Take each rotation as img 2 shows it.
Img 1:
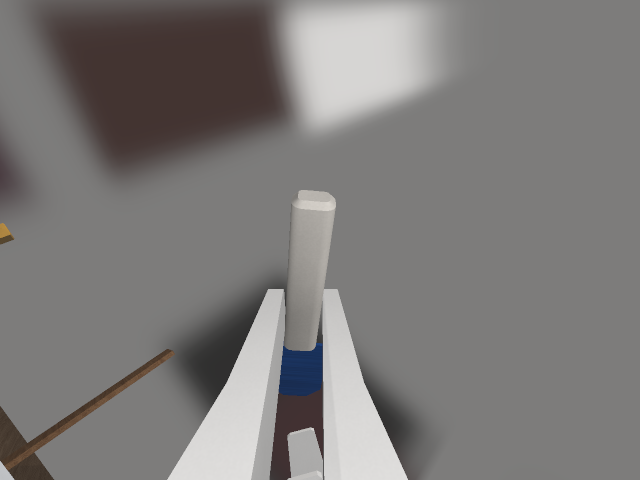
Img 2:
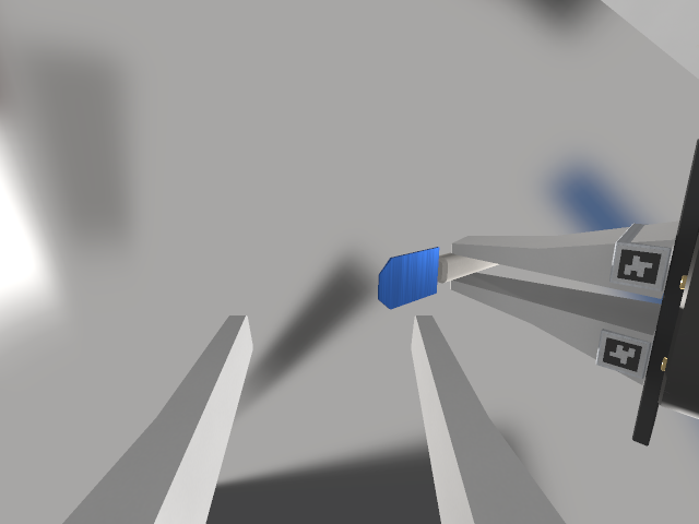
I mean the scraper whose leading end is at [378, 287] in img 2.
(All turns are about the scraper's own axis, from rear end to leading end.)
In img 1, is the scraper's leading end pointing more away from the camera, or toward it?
Away

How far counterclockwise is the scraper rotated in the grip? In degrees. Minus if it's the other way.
0

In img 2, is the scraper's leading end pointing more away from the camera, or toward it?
Toward
